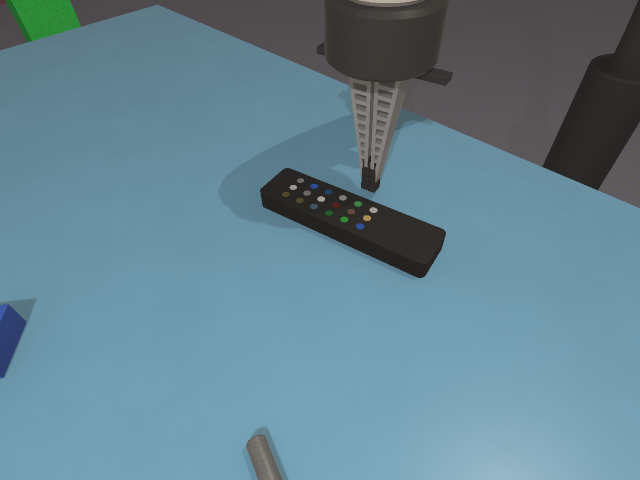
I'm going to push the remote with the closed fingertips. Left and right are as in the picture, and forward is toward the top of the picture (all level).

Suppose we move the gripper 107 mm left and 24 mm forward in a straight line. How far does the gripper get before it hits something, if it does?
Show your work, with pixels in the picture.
Path of the gripper's tip: (370, 187) to (263, 174)
Height above the table: 8 mm to 8 mm
After 58 mm, a finger hits the remote at (303, 173).
Answer: About 58 mm
